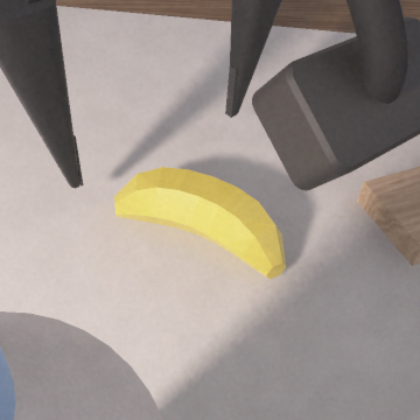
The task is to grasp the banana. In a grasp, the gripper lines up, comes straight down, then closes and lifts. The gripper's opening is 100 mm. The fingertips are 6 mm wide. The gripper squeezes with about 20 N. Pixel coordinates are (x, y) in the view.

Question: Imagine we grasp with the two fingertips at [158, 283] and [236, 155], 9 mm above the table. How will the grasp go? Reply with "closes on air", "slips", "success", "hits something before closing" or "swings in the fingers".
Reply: success
